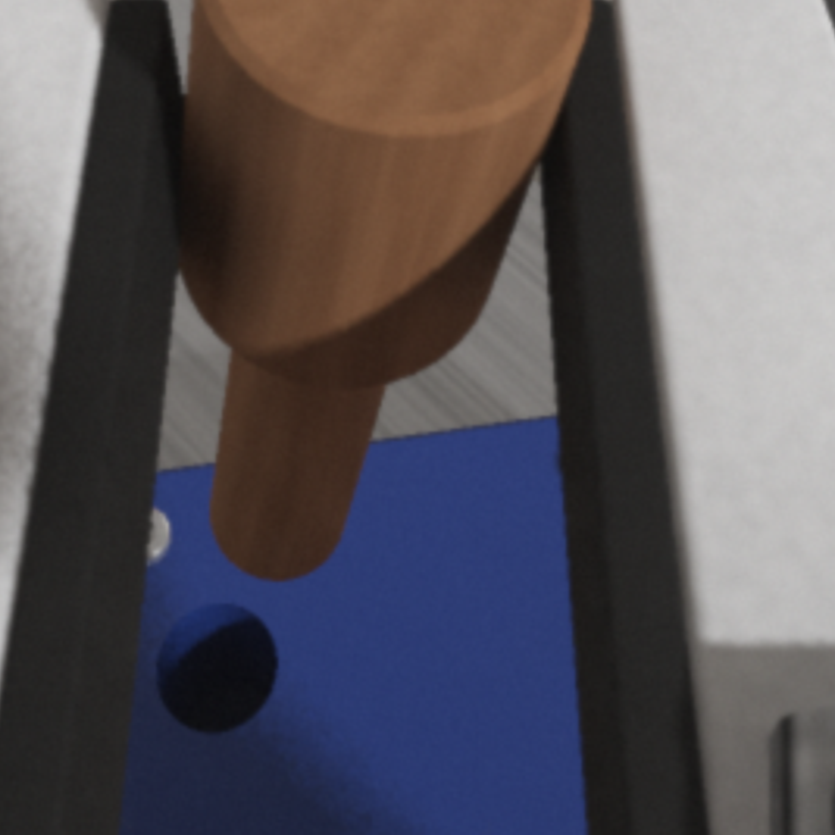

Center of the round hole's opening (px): (217, 666)
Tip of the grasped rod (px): (278, 510)
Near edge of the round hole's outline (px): (228, 731)
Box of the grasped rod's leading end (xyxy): [209, 443, 345, 581]
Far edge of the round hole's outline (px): (206, 605)
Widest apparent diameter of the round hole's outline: 132 px
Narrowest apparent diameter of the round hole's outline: 118 px
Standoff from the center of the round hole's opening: 25.5 mm
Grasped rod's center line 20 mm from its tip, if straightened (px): (257, 356)
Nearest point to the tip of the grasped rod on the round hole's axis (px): (183, 527)
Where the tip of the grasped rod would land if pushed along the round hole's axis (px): (296, 651)
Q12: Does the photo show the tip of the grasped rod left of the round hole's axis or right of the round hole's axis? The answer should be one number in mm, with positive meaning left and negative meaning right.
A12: -5.8
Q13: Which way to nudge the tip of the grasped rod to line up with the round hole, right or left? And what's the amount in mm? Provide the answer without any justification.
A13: 5.8 mm left
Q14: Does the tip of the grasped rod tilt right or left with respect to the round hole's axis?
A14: Left
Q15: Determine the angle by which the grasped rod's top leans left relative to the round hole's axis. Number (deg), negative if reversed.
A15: -7.6
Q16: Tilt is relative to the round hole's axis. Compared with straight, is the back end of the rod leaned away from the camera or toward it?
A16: Toward the camera
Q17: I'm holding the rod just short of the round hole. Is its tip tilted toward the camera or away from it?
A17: Away from the camera.
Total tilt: 8.0°
